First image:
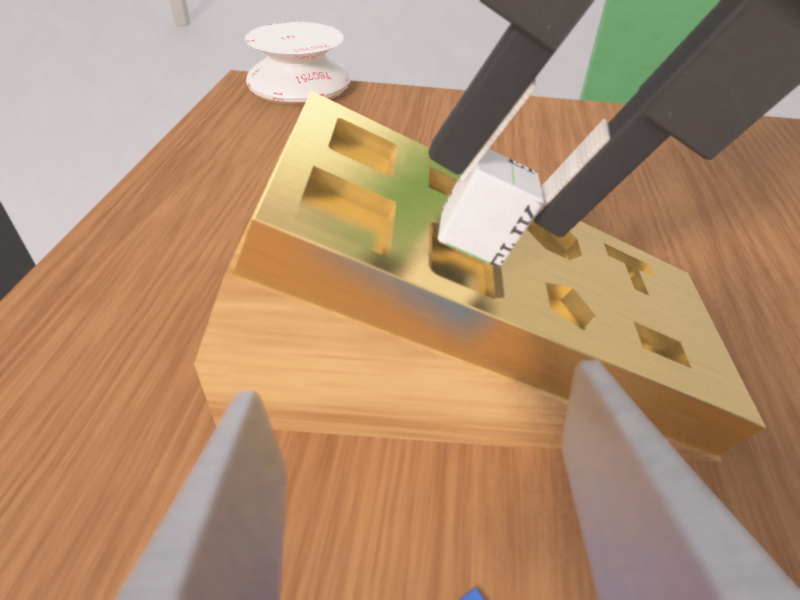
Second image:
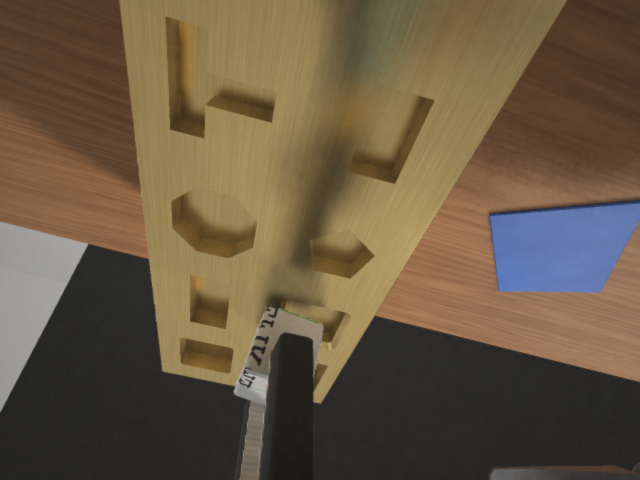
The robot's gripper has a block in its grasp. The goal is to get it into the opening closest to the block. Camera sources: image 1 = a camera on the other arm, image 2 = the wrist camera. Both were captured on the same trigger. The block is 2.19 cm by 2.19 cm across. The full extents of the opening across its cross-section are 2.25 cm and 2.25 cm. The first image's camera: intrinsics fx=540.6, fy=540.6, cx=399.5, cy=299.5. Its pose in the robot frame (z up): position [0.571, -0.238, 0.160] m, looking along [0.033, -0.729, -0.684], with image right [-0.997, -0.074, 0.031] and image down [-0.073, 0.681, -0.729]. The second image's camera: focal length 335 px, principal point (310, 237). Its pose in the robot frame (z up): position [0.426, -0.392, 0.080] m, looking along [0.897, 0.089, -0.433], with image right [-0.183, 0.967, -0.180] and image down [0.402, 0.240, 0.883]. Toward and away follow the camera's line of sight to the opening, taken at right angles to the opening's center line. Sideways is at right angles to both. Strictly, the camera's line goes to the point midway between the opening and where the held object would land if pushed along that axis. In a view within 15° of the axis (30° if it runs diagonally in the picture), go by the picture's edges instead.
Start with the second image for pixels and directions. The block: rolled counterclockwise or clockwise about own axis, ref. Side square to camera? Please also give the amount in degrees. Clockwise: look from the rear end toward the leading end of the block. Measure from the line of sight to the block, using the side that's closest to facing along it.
clockwise, 8°

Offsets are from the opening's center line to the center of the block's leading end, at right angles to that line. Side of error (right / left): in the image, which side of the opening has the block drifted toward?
Left

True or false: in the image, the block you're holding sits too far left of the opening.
True

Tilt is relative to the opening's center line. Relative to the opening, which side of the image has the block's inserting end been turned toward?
Right

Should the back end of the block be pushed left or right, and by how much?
Right, 6°

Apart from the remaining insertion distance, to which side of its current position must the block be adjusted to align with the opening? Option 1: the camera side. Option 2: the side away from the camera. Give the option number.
2

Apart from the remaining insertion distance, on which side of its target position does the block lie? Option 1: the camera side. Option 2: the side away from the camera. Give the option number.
1

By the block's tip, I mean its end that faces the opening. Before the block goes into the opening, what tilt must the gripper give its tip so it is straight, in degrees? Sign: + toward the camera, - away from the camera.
-2°

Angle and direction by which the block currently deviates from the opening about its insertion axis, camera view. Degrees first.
6° clockwise

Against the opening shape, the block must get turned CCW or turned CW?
CCW

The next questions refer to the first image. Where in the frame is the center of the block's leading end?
(469, 238)

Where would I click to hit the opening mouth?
(466, 260)

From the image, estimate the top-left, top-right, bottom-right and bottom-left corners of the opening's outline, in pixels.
(435, 225), (494, 251), (499, 297), (434, 269)

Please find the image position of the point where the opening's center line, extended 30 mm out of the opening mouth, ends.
(521, 186)

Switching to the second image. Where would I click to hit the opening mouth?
(310, 326)

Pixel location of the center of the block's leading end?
(288, 327)

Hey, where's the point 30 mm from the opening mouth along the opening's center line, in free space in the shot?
(301, 405)

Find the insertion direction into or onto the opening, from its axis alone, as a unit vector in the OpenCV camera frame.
[0.09, -0.64, 0.76]

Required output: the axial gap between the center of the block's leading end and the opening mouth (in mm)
2.5 mm

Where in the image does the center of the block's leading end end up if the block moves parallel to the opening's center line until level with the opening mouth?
(289, 322)

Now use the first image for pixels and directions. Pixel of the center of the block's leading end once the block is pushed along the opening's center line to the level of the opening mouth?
(465, 244)

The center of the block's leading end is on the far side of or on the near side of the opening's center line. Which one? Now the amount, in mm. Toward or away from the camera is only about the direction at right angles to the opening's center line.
far side, 7.6 mm

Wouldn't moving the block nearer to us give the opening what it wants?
Yes
